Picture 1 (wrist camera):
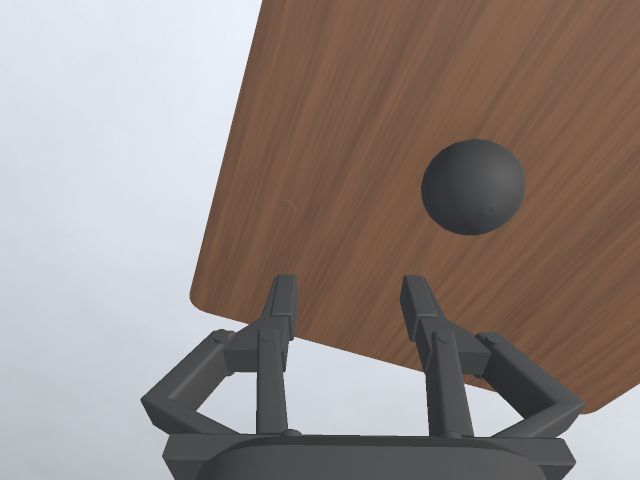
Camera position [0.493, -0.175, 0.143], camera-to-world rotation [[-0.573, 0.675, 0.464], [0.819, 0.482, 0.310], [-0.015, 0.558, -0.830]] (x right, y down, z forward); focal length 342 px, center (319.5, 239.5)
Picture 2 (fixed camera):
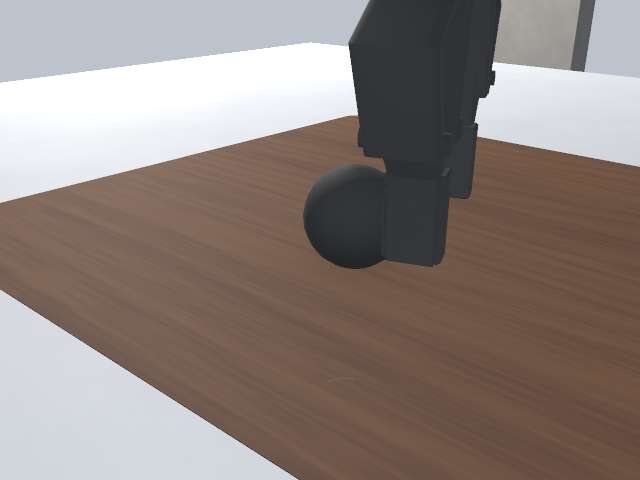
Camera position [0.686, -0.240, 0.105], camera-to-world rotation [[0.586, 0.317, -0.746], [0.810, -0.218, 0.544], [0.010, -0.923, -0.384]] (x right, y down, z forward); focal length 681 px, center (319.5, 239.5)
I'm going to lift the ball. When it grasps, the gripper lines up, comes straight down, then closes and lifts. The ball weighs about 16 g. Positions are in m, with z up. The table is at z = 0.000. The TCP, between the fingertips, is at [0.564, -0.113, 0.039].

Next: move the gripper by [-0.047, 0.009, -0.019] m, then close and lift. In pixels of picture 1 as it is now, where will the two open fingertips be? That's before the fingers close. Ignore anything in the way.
[383, 191] and [490, 191]

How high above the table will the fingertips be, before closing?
0.019 m

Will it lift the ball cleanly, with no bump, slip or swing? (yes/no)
no
